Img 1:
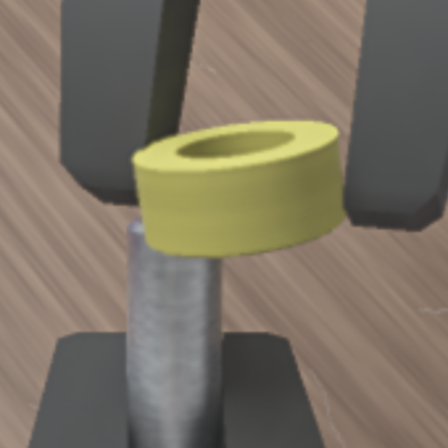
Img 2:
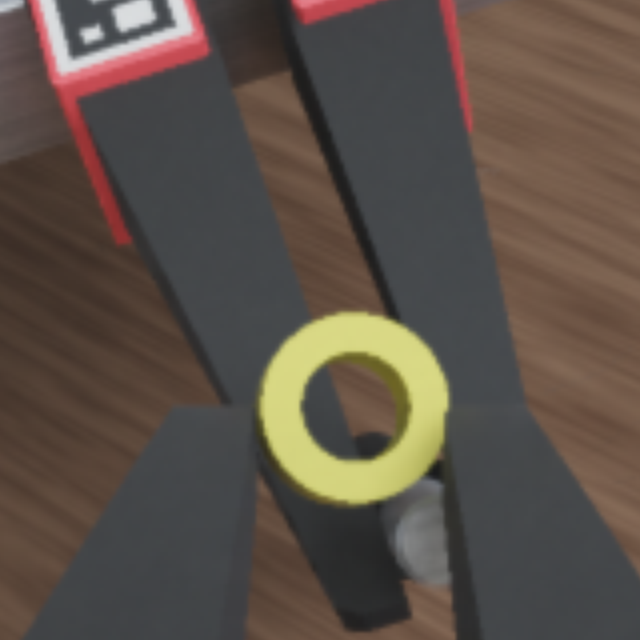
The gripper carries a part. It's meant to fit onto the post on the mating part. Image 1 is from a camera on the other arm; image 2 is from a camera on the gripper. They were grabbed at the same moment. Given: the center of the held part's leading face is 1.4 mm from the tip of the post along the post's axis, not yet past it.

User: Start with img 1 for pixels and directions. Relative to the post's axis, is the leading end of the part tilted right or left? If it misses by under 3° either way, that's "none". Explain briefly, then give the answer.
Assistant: Leading end at (245, 229)
10 mm back along its center line: (229, 98)
If it were straight, that would be at (248, 96)
The difference has a component of 19.2 px left
At about 13.55 px/mm, that's 19.2 / 13.55 = 1.4 mm
Its tail end leans asin(1.4 / 10) = 8° that way, so its leading end points right
=> right
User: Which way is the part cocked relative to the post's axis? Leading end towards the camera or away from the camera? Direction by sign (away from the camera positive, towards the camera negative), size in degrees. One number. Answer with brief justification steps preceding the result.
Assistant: If it were straight, the part would be seen about 80° from end-on
It's seen about 75° from end-on
Its tail end leans 80 - 75 = 5° towards the camera, so its leading end points away from the camera
=> 5
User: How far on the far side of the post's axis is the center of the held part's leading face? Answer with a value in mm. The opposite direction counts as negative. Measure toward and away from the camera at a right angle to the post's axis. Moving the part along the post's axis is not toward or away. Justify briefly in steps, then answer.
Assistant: Leading end at (245, 229), post at (175, 220)
Gap along the axis ≈ 1.4 mm
Pushed straight on, it lands at (244, 248)
Its miss has a component of 27.2 px towards the camera
Scale that way ≈ 2.15 px/mm
Offset = 27.2 / 2.15 = 12.7 mm
=> -12.7
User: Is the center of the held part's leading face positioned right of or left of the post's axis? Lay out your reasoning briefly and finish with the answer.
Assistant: Leading end at (245, 229), post at (175, 220)
Gap along the axis ≈ 1.4 mm
Pushed straight on, it lands at (244, 248)
Its miss has a component of 69.6 px right
Scale that way ≈ 12.38 px/mm
Offset = 69.6 / 12.38 = 5.6 mm
=> right
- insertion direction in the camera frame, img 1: [0.00, 0.97, 0.26]
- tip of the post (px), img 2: (444, 542)
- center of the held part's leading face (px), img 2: (343, 415)
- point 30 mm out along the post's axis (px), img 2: (483, 578)
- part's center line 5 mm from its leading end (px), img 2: (353, 409)
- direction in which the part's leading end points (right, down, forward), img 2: [-0.14, 0.13, 0.98]
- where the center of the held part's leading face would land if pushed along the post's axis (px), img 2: (343, 415)
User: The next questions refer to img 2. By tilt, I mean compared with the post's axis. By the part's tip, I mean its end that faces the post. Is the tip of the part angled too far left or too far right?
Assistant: Too far left
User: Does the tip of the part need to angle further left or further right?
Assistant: Further right
